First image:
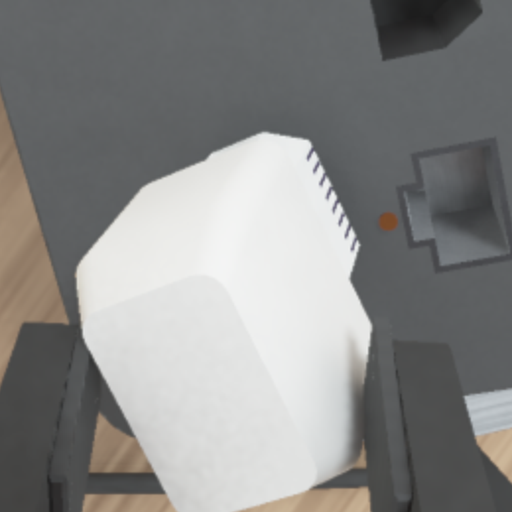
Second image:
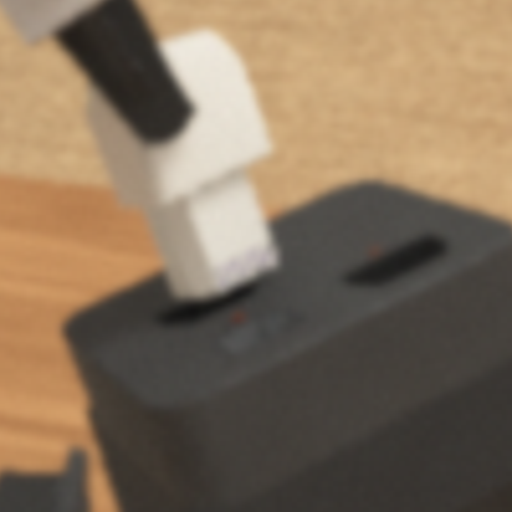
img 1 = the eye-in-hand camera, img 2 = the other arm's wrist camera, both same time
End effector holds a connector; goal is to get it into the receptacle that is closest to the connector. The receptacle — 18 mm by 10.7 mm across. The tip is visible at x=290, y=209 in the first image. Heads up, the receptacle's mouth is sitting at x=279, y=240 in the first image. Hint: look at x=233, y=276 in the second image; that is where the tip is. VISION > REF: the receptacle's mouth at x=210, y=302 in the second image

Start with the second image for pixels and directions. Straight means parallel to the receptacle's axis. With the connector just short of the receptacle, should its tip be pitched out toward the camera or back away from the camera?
Back away from the camera

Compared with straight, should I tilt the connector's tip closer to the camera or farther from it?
Farther from the camera.
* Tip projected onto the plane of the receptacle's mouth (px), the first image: x=291, y=198

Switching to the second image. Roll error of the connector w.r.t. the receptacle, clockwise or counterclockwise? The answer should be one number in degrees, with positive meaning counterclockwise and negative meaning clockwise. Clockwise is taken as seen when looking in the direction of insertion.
13

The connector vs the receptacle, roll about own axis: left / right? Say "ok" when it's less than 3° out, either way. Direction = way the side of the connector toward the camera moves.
Right
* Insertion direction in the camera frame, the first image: [0.11, -0.30, 0.95]
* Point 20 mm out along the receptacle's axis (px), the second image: x=171, y=194
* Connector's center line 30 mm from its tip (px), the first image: x=227, y=341

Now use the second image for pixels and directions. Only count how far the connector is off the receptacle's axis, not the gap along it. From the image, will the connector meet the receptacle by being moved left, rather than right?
Yes

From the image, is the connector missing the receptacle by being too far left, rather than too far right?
No
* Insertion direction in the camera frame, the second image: [0.31, 0.89, 0.34]
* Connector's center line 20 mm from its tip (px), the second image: x=191, y=165
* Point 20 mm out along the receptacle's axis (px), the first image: x=268, y=322
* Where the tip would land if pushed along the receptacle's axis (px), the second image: x=239, y=294
